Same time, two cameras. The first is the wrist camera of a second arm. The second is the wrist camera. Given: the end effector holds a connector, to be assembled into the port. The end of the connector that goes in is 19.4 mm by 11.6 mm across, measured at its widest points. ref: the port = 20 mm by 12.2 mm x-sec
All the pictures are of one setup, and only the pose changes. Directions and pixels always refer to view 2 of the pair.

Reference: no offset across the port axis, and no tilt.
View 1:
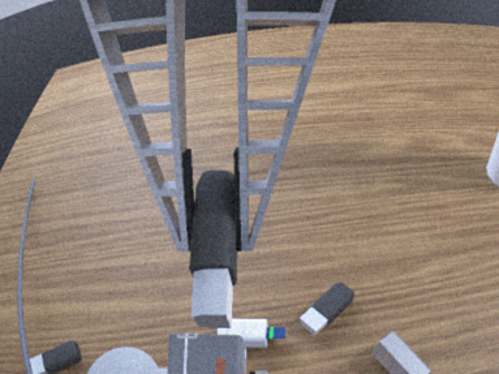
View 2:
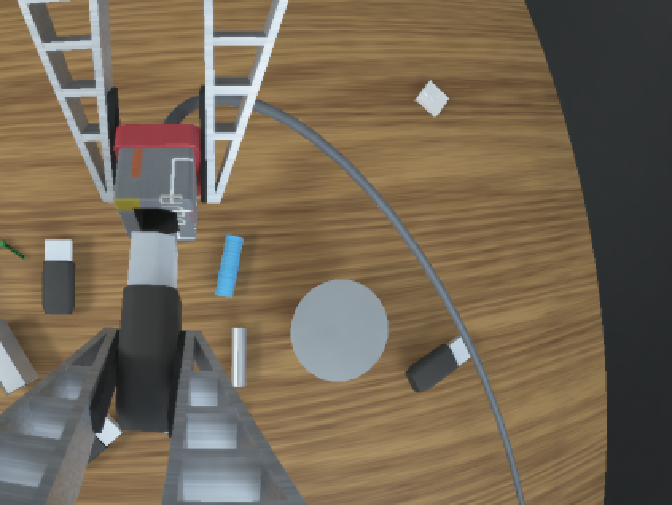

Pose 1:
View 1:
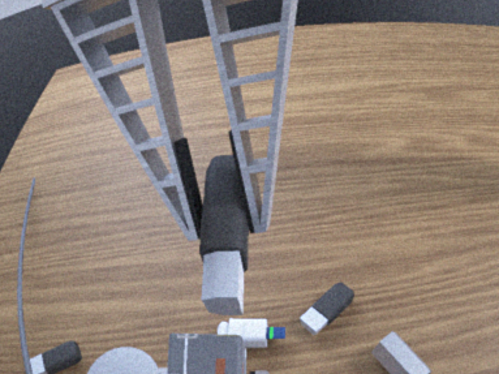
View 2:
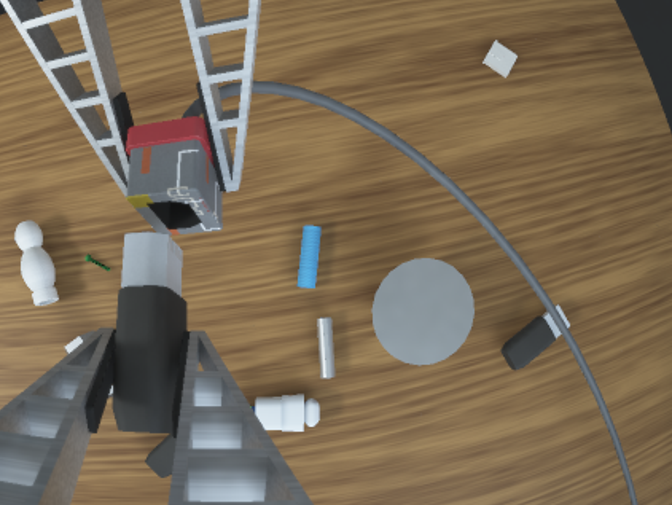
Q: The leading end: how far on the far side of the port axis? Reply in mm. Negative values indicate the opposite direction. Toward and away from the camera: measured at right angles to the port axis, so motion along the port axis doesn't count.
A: -3.4
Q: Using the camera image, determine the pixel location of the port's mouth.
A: [176, 215]

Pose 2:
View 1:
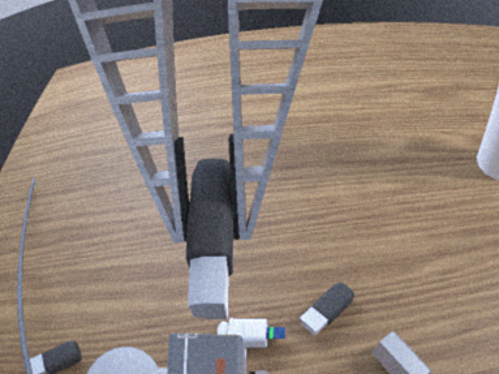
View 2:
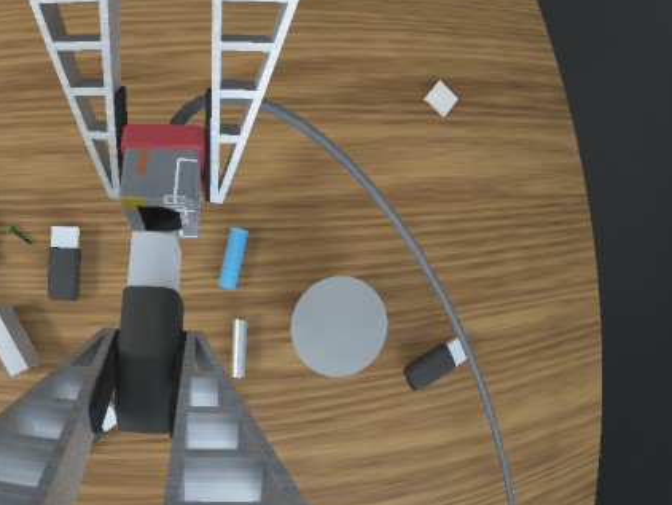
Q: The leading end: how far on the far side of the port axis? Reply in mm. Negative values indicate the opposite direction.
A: -4.9
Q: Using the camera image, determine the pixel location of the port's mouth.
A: [161, 219]
